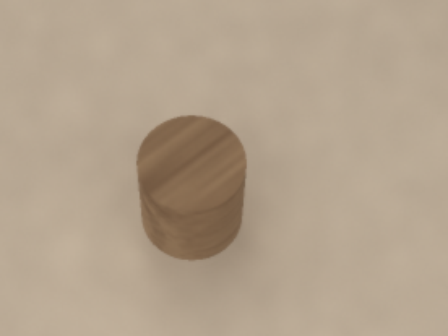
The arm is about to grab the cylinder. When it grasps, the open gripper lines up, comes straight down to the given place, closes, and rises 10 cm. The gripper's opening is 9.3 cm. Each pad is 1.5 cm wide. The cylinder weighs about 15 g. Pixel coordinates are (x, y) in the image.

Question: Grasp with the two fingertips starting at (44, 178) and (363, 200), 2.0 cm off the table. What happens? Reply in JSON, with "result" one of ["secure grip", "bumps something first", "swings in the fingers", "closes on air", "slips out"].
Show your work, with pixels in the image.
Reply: Way in: clear.
The fingers overlap it by 1.2 cm from their tips.
Width at the pads: 3.0 cm
Once gripped, the pads press on it head-on.
Weight: about 15 g
Center of mass: (191, 189), 0.2 cm horizontally from the middle of where it's gripped
The pads can hold that.
Answer: {"result": "secure grip"}
